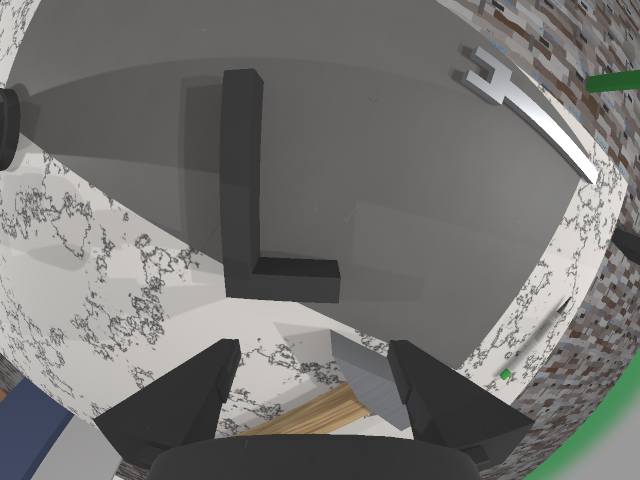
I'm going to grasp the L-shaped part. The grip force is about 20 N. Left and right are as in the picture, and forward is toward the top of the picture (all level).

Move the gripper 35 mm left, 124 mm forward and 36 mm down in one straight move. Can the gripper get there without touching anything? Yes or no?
Yes

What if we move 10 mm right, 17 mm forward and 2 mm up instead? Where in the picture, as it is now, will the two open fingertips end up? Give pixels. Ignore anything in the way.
[257, 317] and [417, 315]

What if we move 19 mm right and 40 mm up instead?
[272, 427] and [464, 412]

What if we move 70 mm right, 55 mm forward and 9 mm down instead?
[416, 213] and [533, 219]

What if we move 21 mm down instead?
[250, 320] and [378, 321]

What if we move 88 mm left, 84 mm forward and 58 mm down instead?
[122, 155] and [209, 145]

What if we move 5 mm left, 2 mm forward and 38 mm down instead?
[246, 298] and [362, 300]

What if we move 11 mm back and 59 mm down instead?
[264, 302] and [364, 303]

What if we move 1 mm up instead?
[239, 349] and [388, 350]
